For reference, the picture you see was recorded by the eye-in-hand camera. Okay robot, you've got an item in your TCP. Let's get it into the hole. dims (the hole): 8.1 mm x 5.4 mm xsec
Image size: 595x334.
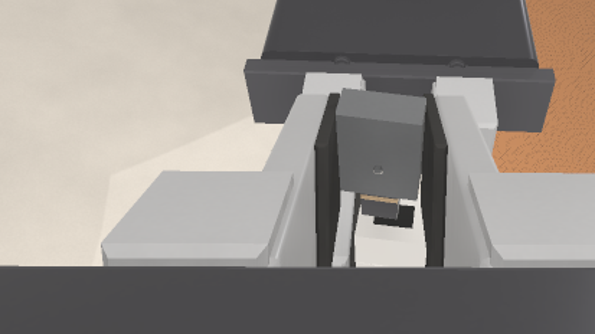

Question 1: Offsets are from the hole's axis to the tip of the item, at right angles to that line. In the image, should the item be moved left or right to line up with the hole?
Right
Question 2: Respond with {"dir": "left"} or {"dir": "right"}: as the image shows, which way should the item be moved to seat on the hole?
{"dir": "right"}
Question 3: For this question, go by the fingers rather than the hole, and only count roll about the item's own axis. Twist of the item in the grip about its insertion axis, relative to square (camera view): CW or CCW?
CW
